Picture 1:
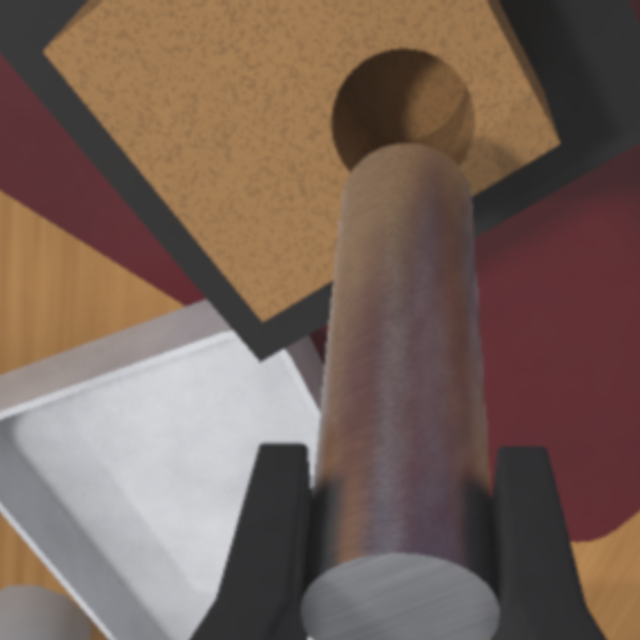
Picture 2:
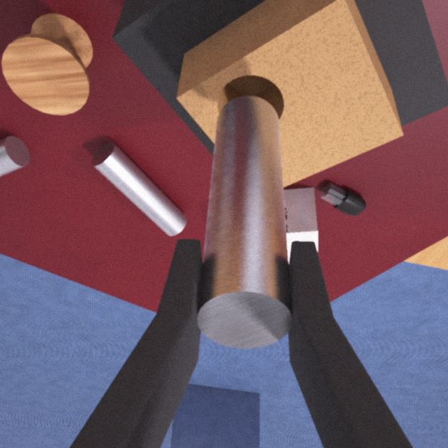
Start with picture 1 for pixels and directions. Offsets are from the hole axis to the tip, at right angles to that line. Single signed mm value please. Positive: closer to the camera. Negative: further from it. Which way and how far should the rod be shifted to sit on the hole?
6
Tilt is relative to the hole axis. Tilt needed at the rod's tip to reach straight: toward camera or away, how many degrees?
Away, 7°
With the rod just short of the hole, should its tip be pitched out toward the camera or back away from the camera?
Back away from the camera
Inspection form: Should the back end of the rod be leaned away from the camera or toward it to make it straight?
The back end should be leaned 7° toward the camera.
